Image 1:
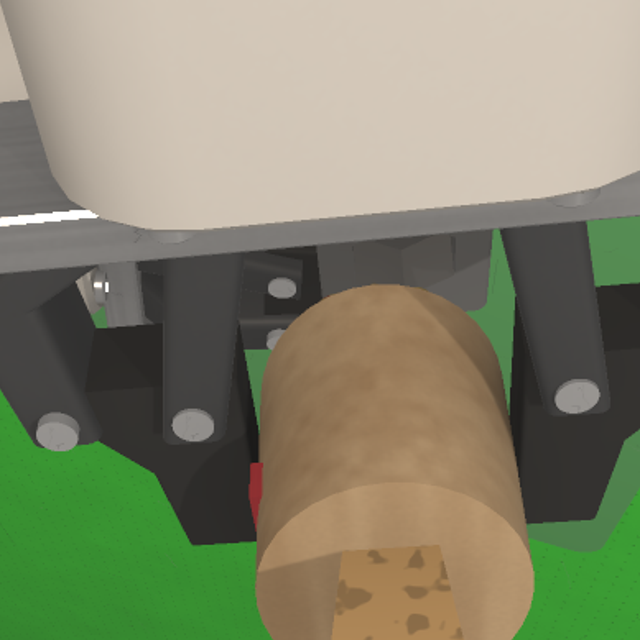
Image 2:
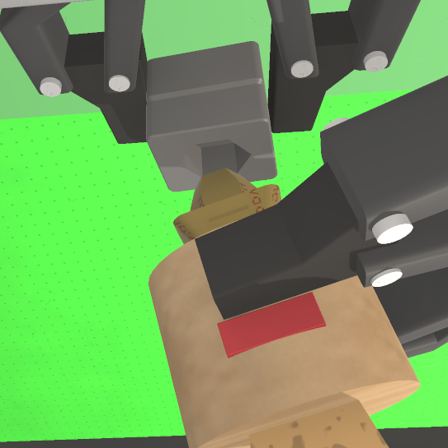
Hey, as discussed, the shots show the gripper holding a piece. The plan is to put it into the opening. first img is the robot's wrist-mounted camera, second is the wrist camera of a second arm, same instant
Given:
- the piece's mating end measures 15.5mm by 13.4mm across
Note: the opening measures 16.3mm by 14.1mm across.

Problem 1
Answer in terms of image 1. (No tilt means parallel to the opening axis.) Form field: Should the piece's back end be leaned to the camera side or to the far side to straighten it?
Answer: The back end should be leaned 13° to the far side.

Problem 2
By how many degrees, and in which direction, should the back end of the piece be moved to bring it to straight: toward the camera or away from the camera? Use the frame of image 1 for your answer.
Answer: 13°, away from the camera

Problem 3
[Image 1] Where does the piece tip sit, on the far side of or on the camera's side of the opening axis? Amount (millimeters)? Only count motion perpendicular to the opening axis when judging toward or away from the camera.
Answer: Camera's side, 0.7 mm

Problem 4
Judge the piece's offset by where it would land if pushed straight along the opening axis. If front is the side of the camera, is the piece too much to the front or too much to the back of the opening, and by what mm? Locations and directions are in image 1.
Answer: Too much to the front, 0.7 mm.
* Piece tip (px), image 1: (375, 312)
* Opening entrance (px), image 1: (404, 261)
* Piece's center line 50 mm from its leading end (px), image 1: (394, 606)
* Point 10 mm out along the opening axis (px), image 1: (409, 319)
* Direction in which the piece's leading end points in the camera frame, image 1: [0.01, -0.78, 0.62]
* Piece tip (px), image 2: (217, 182)
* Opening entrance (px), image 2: (215, 159)
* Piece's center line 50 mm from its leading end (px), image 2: (307, 430)
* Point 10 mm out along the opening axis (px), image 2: (218, 198)
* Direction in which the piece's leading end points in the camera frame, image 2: [-0.24, -0.78, 0.58]
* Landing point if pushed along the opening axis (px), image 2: (214, 148)
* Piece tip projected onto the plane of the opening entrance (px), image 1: (372, 260)
